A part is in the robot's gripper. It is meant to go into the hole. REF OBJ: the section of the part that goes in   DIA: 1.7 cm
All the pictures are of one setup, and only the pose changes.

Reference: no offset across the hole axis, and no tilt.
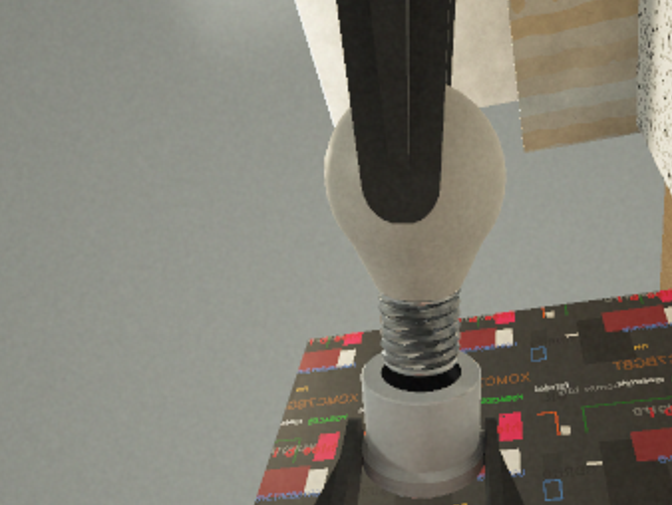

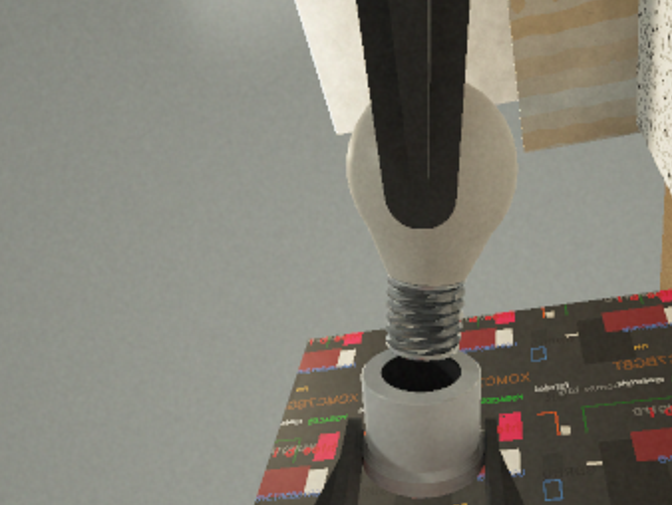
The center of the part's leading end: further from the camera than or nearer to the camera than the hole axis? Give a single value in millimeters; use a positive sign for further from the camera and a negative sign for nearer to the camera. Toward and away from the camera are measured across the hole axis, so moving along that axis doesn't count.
5.7
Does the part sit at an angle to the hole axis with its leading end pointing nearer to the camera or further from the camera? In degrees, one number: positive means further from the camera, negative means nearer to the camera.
-3.1
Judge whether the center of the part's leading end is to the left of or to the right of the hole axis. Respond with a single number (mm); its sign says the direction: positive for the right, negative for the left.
0.5
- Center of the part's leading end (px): (423, 346)
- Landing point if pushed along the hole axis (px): (423, 358)

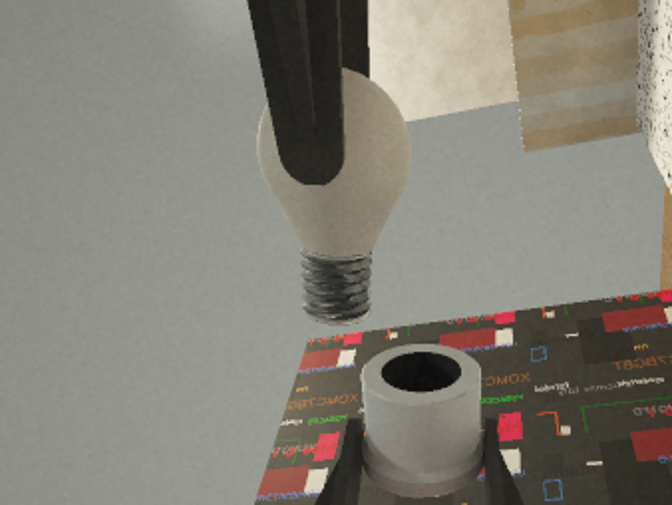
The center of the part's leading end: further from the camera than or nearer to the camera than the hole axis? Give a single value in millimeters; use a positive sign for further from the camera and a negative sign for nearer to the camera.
26.7
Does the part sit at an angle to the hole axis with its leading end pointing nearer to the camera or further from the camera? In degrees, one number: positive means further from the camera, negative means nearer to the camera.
-1.7
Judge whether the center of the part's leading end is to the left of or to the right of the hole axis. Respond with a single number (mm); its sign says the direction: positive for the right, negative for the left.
-18.4
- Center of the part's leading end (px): (337, 312)
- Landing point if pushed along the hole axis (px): (338, 322)

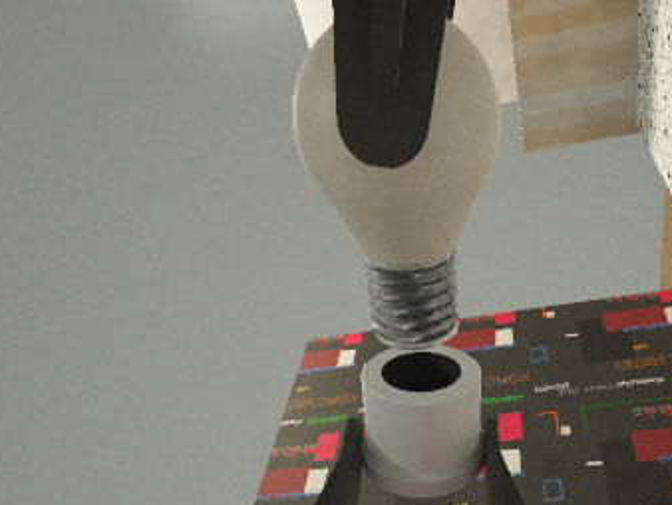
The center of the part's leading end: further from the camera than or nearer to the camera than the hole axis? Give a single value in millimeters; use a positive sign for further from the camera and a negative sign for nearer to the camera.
-7.8
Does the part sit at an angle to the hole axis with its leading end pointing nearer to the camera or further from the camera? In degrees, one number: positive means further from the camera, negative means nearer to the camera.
2.6
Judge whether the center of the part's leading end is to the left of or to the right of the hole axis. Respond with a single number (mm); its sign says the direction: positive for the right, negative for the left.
-0.8
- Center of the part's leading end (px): (416, 329)
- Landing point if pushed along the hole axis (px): (418, 389)

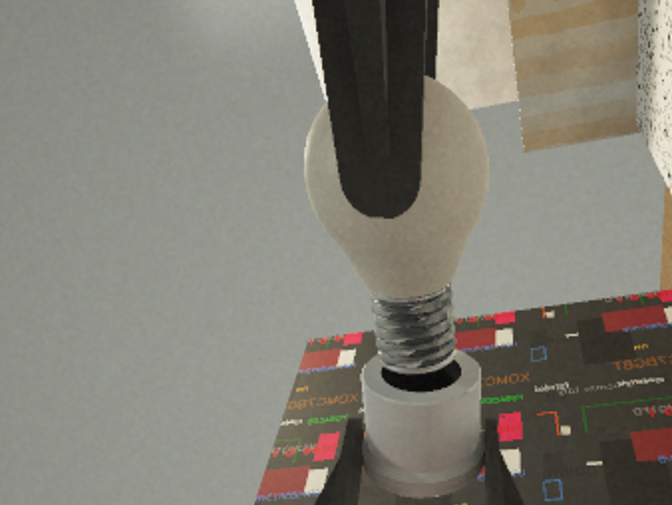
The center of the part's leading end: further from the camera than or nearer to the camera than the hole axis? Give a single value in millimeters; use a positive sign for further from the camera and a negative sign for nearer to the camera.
-1.6
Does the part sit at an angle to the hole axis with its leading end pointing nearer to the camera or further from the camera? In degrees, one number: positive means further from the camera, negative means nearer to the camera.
0.1
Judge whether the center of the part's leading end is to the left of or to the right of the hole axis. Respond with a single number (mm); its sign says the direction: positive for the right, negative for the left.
-0.7
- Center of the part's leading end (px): (417, 355)
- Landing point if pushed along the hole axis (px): (418, 374)

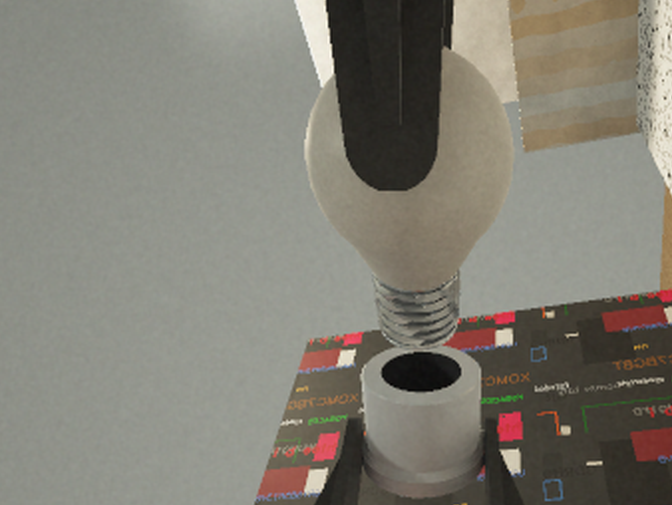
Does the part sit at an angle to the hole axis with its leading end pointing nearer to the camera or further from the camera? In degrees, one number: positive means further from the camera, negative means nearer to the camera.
20.4
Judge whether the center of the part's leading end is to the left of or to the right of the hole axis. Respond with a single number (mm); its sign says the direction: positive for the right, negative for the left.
-0.3
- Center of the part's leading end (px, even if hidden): (418, 322)
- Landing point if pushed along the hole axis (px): (420, 371)

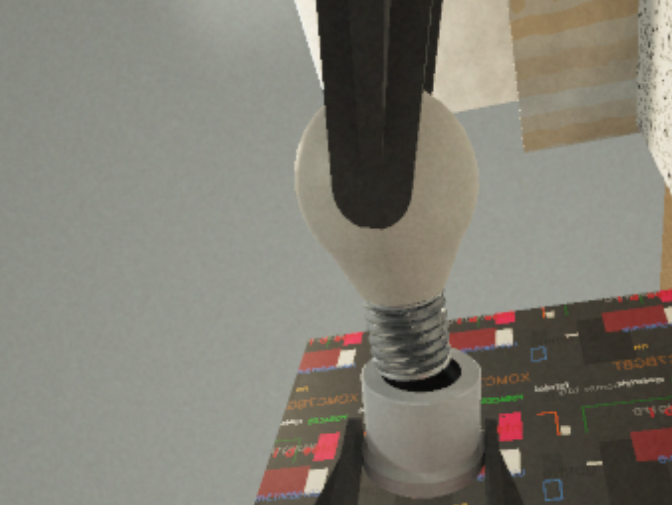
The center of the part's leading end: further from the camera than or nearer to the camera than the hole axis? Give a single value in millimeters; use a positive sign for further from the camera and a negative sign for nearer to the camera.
-1.4
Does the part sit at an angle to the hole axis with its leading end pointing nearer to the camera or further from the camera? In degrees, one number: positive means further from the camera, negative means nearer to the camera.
-0.3
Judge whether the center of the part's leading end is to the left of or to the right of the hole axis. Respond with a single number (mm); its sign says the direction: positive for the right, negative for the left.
-1.8
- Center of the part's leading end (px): (412, 362)
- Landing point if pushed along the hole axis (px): (413, 374)
